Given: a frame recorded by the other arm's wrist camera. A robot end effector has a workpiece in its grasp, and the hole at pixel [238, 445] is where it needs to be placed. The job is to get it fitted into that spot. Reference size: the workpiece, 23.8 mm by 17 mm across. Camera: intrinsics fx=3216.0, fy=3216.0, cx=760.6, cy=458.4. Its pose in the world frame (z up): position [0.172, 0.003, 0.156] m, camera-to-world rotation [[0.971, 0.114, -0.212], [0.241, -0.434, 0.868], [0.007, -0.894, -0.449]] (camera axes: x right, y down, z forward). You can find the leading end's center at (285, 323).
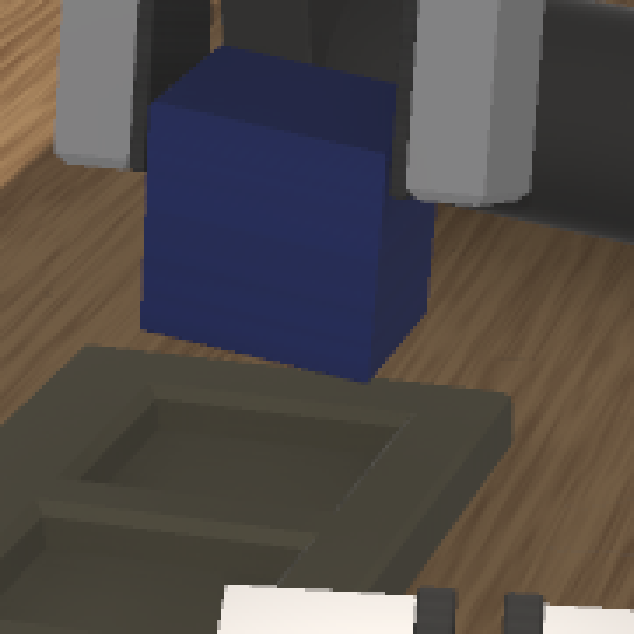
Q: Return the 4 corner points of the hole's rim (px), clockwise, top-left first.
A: (155, 388), (399, 417), (328, 505), (71, 473)
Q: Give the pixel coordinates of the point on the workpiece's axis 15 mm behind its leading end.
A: (294, 187)
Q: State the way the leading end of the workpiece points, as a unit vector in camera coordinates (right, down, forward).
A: [-0.13, 0.87, 0.48]
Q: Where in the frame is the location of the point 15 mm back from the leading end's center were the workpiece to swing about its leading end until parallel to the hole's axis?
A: (276, 183)
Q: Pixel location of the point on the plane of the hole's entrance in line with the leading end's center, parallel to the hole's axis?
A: (295, 477)
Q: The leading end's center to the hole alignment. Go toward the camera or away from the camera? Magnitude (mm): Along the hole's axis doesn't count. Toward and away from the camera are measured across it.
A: 9 mm away
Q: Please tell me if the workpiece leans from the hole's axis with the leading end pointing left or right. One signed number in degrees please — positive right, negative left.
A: -7
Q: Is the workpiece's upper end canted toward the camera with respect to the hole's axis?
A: Yes
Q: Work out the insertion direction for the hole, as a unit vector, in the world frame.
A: [0.00, 0.00, -1.00]
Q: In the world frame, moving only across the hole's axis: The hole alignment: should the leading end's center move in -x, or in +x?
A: -x
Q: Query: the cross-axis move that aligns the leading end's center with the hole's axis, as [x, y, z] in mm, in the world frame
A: [-8.5, 5.6, 0.0]
